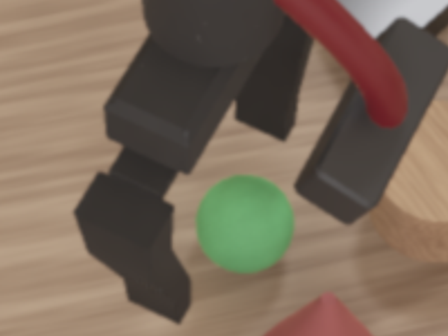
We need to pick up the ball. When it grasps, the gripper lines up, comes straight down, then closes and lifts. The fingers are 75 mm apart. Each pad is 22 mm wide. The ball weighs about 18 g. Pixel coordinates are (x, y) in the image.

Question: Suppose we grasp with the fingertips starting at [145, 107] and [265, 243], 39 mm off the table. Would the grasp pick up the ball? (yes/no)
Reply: no
